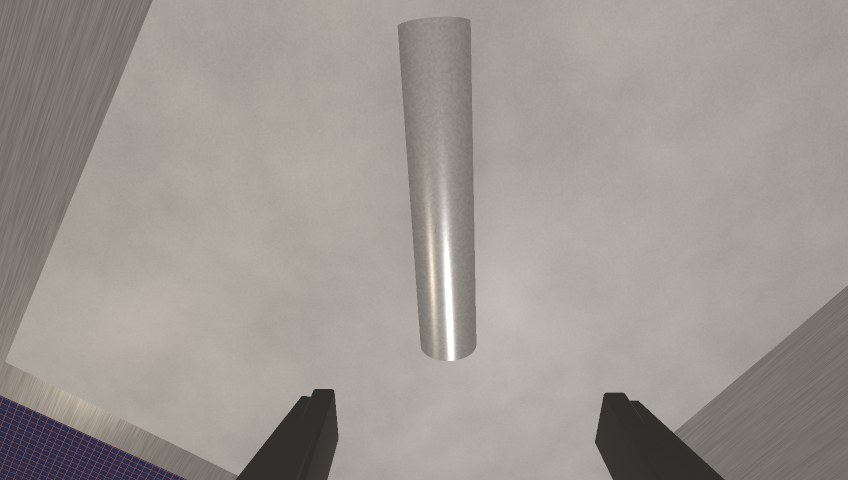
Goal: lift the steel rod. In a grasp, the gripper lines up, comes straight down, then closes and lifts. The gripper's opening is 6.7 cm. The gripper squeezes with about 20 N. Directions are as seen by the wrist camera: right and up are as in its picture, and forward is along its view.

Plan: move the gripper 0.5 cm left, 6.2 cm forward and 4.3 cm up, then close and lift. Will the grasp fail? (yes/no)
no
